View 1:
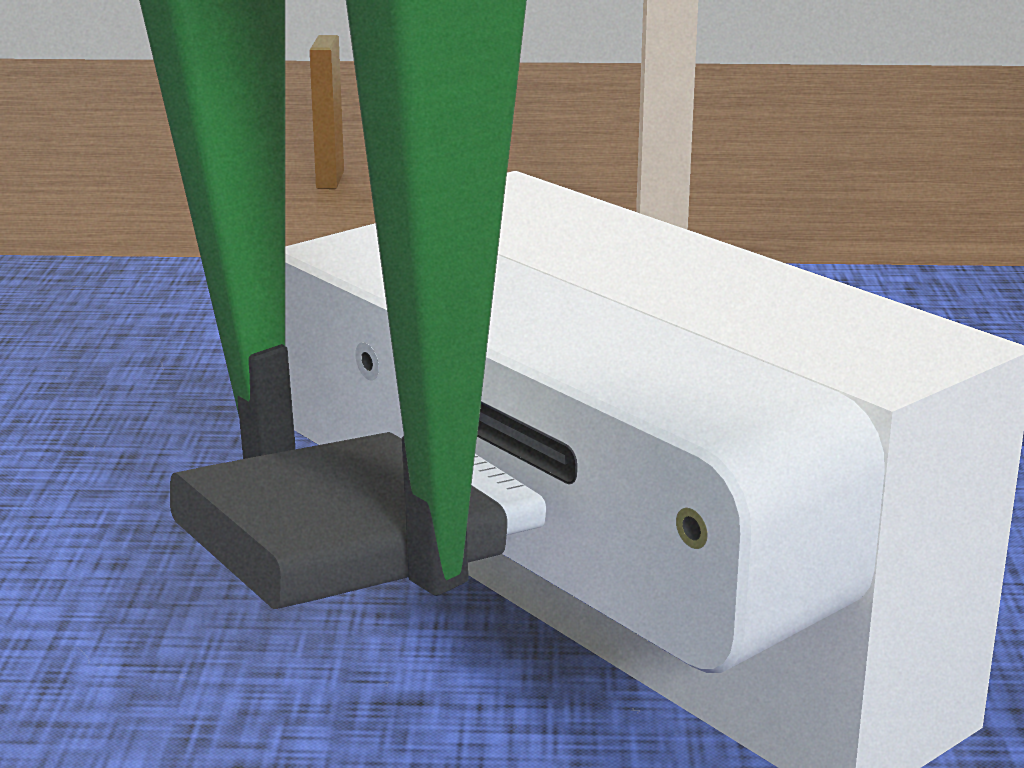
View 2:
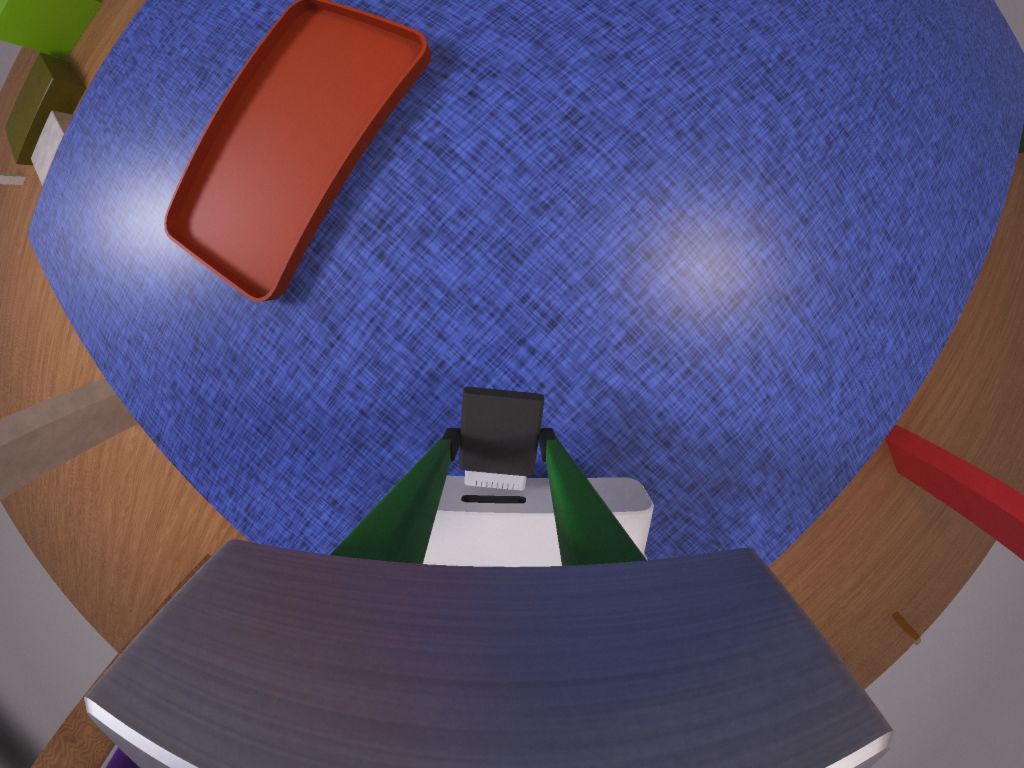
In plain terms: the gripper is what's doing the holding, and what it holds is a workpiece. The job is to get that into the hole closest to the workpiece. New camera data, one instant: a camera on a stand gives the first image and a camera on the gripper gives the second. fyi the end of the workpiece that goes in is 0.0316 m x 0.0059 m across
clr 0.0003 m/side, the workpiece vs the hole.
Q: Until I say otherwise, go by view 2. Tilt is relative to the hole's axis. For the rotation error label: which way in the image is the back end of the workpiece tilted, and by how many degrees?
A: Right, 4°

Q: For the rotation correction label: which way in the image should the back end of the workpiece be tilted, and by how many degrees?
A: Left, 4°

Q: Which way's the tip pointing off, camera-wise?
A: Away from the camera.

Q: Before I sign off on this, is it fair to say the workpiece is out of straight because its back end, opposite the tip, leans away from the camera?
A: No

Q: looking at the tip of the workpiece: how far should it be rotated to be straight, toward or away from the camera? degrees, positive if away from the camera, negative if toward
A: -6°

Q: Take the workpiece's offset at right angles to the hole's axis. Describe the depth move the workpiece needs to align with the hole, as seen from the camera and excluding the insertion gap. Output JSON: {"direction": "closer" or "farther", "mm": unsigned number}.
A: {"direction": "closer", "mm": 7.1}
